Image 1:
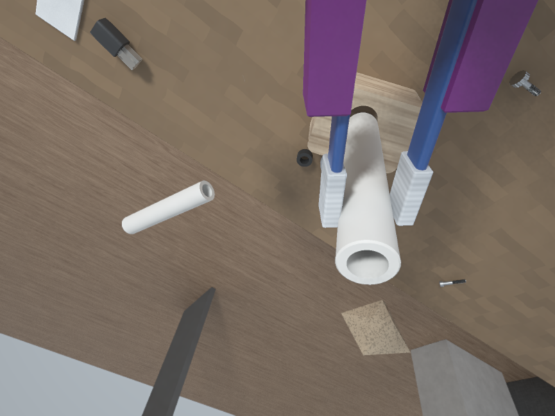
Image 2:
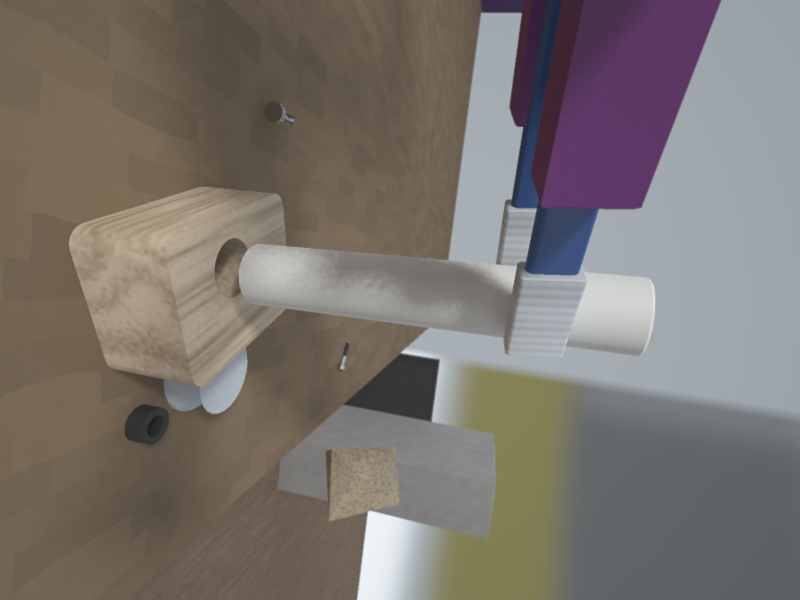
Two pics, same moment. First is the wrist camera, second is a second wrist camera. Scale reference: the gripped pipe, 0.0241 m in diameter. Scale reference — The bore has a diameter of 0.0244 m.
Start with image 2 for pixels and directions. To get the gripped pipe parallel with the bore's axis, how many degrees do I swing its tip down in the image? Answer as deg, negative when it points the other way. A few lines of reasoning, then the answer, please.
Tip at (258, 274)
50 mm back along its center line: (375, 287)
If it were straight, that would be at (378, 290)
The difference has a component of 3.0 px up in the image
At about 2.69 px/mm, that's 3.0 / 2.69 = 1.1 mm
Its back end leans asin(1.1 / 50) = 1° that way, so its tip points down in the image
Answer: -1
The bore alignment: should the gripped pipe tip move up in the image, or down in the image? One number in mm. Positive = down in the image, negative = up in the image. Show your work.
Tip at (258, 274), bore at (233, 268)
Gap along the axis ≈ 11.5 mm
Pushed straight in, it lands at (232, 270)
Its miss has a component of 2.5 px down in the image
Scale that way ≈ 2.47 px/mm
Offset = 2.5 / 2.47 = 1.0 mm
Answer: -1.0
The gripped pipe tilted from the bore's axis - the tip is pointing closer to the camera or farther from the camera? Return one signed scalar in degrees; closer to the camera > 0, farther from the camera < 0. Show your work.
If it were straight, the gripped pipe would be seen about 60° from end-on
It's seen about 54° from end-on
Its back end leans 60 - 54 = 6° closer to the camera, so its tip points farther from the camera
Answer: -6
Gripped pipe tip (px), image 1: (361, 128)
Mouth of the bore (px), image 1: (361, 121)
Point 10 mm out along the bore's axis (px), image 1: (362, 126)
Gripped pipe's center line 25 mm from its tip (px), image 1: (361, 142)
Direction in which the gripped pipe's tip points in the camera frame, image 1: [0.20, -0.59, 0.78]
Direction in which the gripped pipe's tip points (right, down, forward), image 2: [-0.95, -0.11, 0.29]
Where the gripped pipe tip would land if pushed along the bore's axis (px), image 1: (360, 121)
